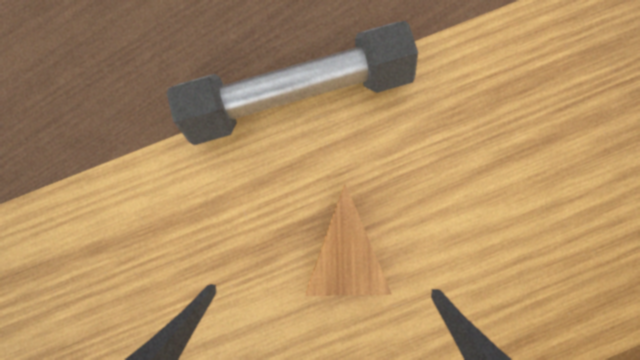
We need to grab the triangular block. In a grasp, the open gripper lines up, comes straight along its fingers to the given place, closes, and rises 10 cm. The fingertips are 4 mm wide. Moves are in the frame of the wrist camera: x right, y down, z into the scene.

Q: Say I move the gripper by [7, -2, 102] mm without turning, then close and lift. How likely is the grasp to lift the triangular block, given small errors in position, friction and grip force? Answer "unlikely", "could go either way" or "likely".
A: likely

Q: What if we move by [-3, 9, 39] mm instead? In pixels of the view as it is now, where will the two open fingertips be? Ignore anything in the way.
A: [236, 279] and [398, 283]

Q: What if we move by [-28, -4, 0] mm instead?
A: [144, 276] and [358, 281]
